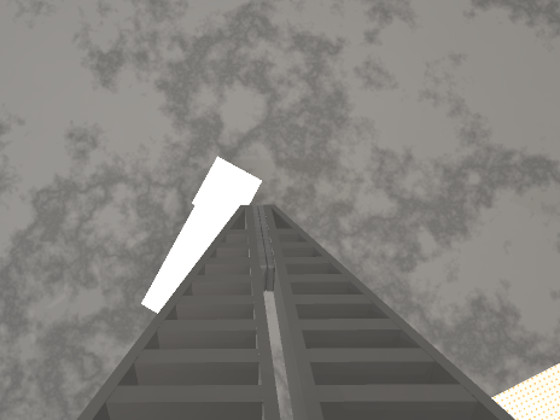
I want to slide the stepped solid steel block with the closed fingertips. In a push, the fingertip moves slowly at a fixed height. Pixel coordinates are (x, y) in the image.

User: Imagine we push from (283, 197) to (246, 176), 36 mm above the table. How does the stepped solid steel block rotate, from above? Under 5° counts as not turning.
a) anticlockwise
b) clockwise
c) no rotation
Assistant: a
